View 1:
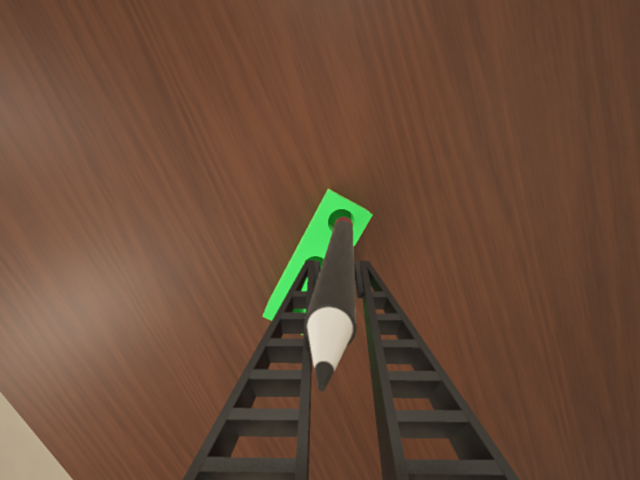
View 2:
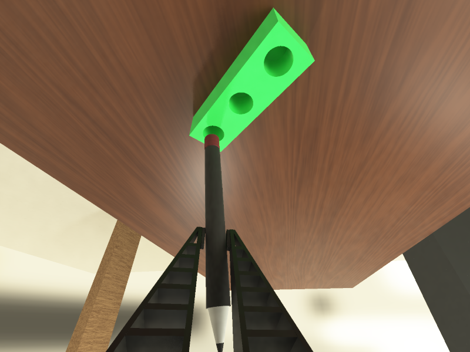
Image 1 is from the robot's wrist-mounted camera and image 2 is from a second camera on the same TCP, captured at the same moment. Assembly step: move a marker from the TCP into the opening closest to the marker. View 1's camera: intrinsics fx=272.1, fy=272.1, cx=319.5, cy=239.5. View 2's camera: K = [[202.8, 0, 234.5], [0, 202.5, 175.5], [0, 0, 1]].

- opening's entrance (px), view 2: (213, 134)
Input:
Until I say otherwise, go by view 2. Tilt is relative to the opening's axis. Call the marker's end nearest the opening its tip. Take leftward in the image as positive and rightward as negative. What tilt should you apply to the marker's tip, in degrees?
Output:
-6°
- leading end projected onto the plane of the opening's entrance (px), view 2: (212, 133)
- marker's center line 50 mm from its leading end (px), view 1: (341, 245)
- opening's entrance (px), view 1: (341, 222)
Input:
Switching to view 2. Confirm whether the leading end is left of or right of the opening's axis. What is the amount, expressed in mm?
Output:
left, 1 mm
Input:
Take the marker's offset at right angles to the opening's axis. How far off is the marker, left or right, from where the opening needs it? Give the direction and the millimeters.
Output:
1 mm left
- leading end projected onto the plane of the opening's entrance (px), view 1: (342, 223)
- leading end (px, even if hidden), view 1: (343, 225)
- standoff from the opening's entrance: 7 mm
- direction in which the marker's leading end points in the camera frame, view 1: [0.11, -0.25, 0.96]
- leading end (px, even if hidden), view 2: (211, 138)
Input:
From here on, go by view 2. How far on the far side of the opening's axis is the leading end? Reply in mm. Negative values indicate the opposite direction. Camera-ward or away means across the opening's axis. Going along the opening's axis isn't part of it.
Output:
-1
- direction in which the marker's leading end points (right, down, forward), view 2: [-0.10, -0.80, 0.59]
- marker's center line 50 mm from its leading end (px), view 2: (213, 186)
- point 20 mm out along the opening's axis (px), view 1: (343, 228)
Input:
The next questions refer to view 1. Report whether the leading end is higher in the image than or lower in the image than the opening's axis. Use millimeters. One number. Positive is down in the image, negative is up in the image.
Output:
1
